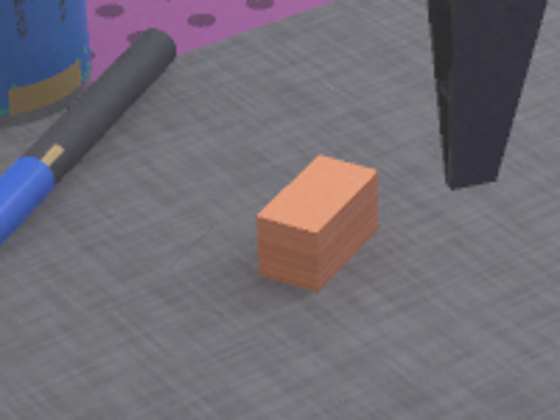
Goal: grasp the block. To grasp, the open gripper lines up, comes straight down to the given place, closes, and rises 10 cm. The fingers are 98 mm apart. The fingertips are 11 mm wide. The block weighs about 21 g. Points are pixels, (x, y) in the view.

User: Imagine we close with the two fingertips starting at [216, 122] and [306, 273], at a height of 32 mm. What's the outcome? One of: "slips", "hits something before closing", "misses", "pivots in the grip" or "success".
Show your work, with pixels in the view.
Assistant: Way in: clear.
Between the pads: nothing. They close 9 mm short of it.
Answer: misses
